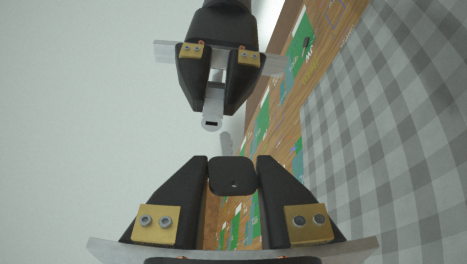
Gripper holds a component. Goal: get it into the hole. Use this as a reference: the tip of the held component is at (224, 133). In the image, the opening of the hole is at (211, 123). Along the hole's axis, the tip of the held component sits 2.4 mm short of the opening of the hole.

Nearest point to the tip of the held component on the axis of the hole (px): (211, 125)
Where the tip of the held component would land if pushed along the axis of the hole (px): (224, 130)

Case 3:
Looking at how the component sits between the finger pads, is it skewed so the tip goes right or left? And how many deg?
7.4 deg left

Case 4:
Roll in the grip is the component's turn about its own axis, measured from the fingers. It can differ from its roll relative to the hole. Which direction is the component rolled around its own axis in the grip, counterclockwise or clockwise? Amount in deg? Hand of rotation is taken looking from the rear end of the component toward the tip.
7.2 deg clockwise

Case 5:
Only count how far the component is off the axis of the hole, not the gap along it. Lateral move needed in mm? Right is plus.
-8.8 mm

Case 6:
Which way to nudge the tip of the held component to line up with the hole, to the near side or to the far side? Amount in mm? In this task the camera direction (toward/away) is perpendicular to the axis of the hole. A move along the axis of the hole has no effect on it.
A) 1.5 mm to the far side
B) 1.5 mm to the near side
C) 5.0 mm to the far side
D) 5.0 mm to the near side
D

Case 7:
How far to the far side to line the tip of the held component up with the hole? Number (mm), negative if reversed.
-5.0

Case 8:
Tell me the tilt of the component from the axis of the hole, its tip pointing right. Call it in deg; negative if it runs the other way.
-7.5

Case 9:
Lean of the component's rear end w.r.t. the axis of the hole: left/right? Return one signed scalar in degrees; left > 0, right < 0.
-7.5
